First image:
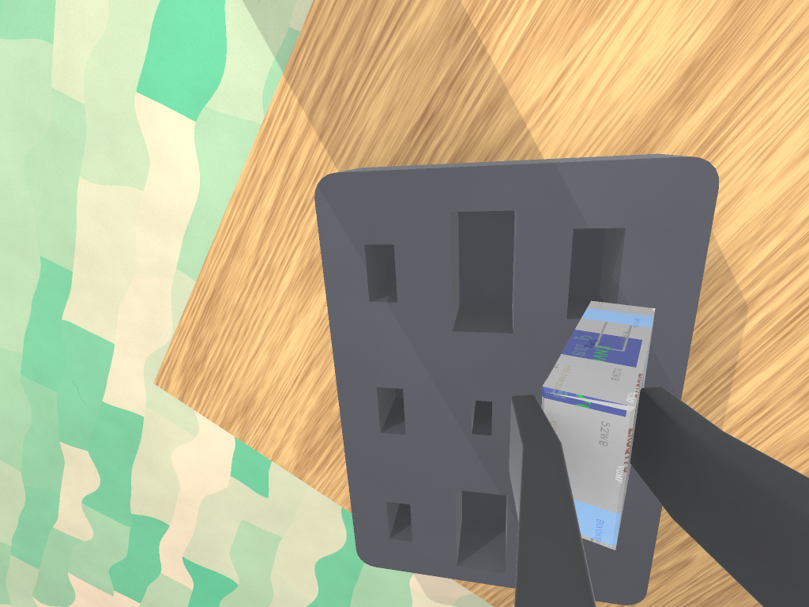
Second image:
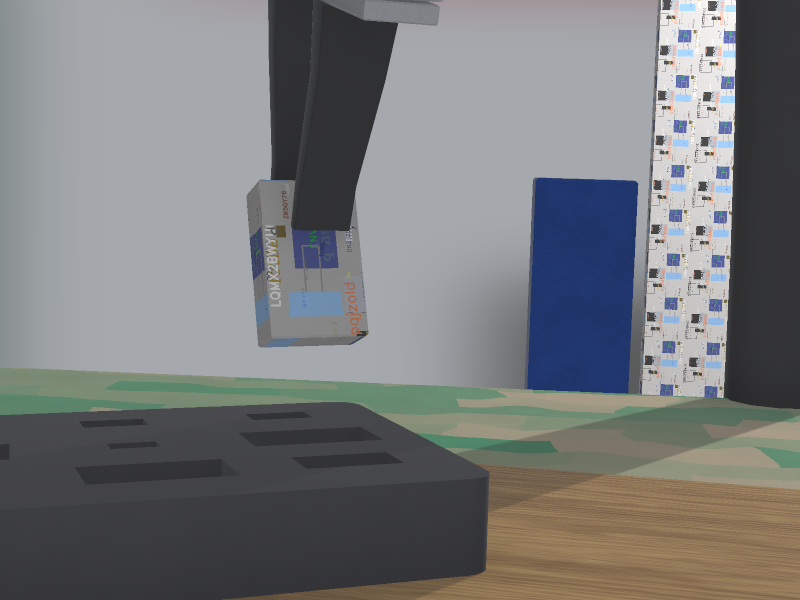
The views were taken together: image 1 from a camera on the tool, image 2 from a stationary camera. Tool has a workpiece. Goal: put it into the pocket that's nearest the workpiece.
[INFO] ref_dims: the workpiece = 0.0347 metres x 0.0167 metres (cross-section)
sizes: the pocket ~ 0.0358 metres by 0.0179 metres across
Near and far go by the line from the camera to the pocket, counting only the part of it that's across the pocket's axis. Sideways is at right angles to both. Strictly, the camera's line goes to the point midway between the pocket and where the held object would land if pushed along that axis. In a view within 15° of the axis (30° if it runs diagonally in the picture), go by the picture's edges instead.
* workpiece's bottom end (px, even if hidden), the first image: [616, 357]
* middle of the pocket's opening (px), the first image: [594, 275]
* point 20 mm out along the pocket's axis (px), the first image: [605, 292]
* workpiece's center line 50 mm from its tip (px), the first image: [584, 455]
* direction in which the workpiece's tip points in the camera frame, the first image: [0.51, -0.32, 0.80]
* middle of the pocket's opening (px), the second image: [347, 460]
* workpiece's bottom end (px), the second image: [313, 341]
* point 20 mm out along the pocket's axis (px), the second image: [348, 404]
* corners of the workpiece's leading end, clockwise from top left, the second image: [260, 347], [273, 338], [366, 336], [351, 344]
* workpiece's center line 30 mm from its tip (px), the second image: [306, 257]
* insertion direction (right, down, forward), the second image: [-0.03, 0.99, 0.10]
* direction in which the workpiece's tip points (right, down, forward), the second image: [0.10, 0.97, -0.20]
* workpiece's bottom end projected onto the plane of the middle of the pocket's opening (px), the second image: [310, 462]
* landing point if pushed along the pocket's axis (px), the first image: [591, 308]
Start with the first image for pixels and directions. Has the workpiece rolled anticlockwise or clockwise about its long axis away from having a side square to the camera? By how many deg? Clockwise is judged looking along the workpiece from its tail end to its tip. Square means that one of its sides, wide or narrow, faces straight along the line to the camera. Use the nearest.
anticlockwise, 9.1°
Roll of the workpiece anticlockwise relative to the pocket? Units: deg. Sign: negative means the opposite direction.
0.0
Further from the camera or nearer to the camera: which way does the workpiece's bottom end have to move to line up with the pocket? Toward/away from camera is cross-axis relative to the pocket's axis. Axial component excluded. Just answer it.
nearer
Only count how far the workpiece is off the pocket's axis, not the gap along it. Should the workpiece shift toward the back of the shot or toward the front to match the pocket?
Toward the front
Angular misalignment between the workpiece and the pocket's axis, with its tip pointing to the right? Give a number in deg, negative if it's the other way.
16.4
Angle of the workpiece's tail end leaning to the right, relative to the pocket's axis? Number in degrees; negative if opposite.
-16.4
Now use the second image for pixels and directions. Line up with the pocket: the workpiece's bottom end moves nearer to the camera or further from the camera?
further
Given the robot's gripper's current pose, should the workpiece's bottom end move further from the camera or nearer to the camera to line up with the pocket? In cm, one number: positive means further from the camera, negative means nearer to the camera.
0.4
